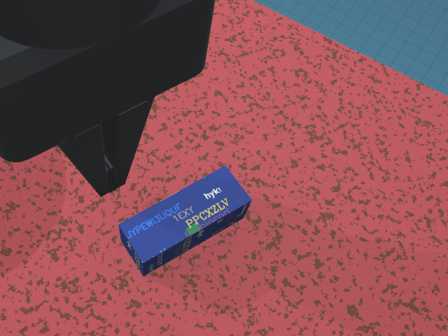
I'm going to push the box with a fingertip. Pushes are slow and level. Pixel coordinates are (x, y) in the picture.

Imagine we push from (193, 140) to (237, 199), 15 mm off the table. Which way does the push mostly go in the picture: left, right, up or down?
down

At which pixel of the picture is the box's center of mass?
(184, 221)

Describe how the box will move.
It slides, and turns clockwise by about 35° (seen from above).
